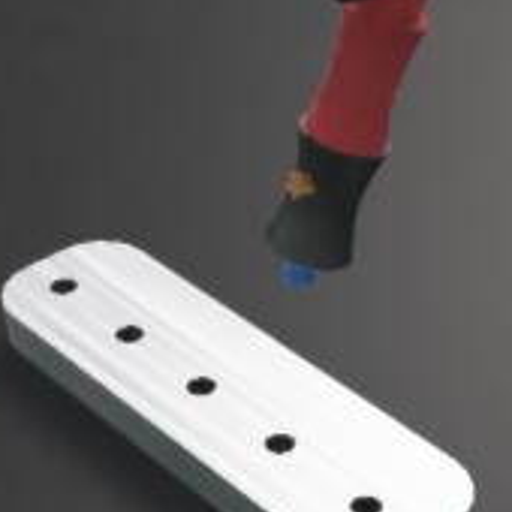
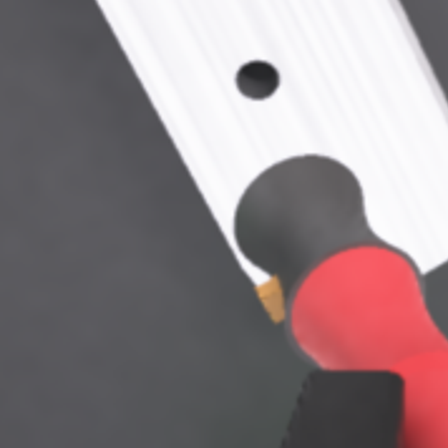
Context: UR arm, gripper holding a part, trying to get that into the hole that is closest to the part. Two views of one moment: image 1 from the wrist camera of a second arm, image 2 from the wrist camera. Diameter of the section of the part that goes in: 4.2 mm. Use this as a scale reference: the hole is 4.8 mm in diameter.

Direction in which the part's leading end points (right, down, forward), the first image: [-0.25, 0.75, 0.62]
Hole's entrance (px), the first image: (279, 443)
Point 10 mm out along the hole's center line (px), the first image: (278, 390)
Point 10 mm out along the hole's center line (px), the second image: (254, 121)
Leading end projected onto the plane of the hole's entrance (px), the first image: (299, 433)
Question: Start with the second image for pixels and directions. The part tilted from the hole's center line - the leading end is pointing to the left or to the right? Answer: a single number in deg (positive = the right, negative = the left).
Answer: -17.4
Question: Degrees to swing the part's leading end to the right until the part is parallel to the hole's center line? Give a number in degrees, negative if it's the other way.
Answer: 17.4
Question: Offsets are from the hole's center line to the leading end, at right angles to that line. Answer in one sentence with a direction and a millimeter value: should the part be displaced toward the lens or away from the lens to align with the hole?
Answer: It should be displaced 1.7 mm away from the lens.
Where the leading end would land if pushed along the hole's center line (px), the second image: (290, 67)
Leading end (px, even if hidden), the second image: (283, 189)
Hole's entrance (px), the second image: (257, 80)
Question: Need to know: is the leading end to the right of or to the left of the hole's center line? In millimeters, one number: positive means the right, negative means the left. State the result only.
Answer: 3.3
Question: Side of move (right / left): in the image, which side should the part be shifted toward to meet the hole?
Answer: Left
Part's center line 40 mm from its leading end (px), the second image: (431, 428)
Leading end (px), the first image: (297, 278)
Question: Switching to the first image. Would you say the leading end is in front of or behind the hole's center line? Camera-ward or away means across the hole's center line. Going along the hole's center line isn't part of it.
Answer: Behind
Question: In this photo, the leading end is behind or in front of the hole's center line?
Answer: Behind
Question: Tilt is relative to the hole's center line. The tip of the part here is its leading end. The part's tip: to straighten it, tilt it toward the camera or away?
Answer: Away, by 4.5°.
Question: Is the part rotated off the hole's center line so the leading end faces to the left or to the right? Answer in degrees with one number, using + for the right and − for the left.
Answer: -16.8
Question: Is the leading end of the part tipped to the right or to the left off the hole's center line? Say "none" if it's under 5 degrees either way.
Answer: Left
